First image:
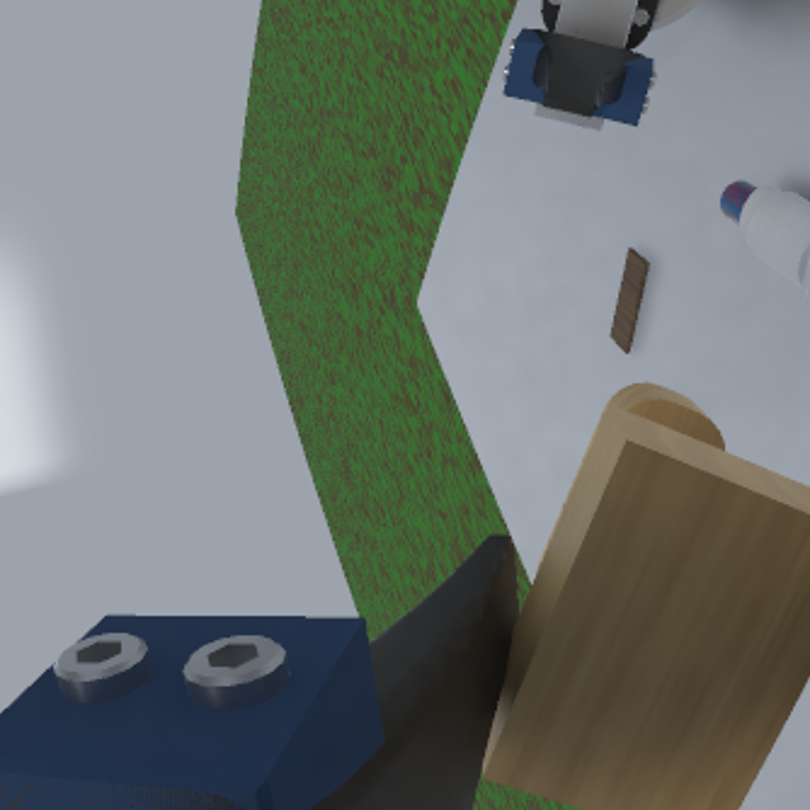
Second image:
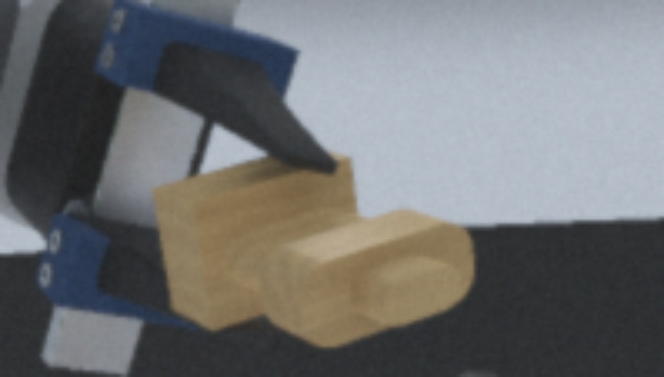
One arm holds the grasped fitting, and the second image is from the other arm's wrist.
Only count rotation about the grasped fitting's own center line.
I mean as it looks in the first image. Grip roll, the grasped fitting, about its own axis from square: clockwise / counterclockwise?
clockwise
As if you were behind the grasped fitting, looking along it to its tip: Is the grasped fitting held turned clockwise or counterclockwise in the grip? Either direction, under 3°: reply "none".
clockwise
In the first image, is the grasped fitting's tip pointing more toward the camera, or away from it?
away
